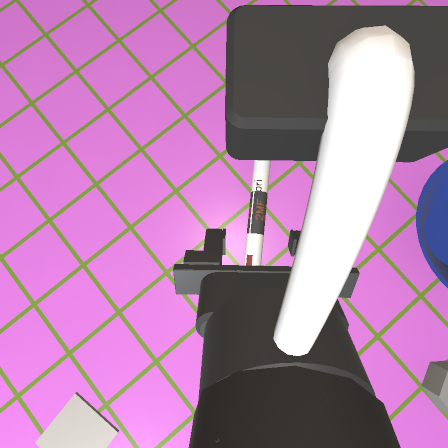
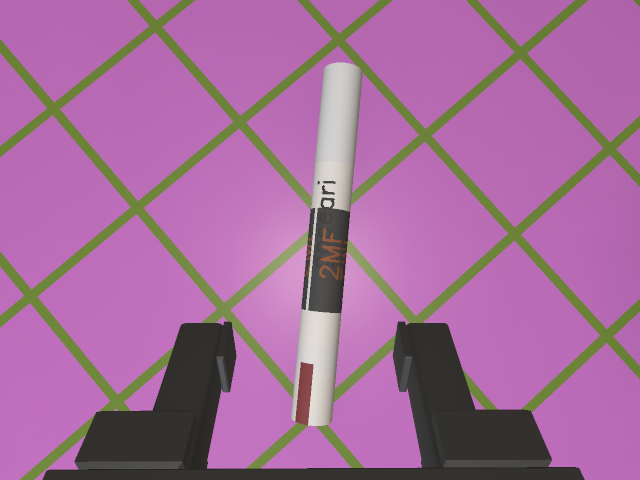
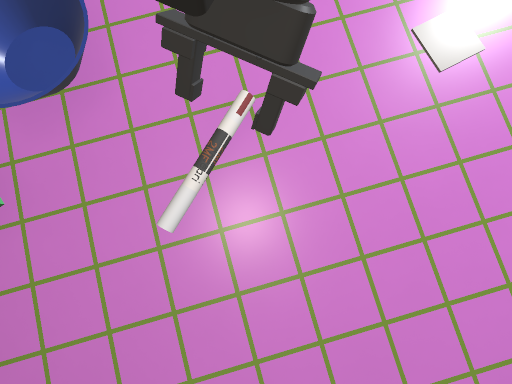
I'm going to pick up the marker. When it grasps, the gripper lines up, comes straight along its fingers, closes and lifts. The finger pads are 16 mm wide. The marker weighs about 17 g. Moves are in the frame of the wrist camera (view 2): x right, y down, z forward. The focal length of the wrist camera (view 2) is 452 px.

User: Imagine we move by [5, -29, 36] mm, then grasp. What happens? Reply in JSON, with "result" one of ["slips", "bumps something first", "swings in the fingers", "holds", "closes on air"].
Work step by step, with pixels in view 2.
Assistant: Open fingertips: [263, 243] and [391, 243]
Their height above the table: 13 mm
Way in: clear.
The fingers overlap it by 11 mm from their tips.
Width at the pads: 15 mm
Once gripped, the pads press on it about 5° from head-on.
Weight: about 17 g
Center of mass: [327, 239]
The pads can hold that.
Answer: {"result": "holds"}

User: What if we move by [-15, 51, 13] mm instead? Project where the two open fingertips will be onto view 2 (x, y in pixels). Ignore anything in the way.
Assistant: [197, 479] and [344, 478]

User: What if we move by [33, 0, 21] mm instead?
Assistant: [337, 325] and [476, 325]

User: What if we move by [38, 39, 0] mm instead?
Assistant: [356, 463] and [516, 462]

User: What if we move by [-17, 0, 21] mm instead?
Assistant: [197, 326] and [337, 326]
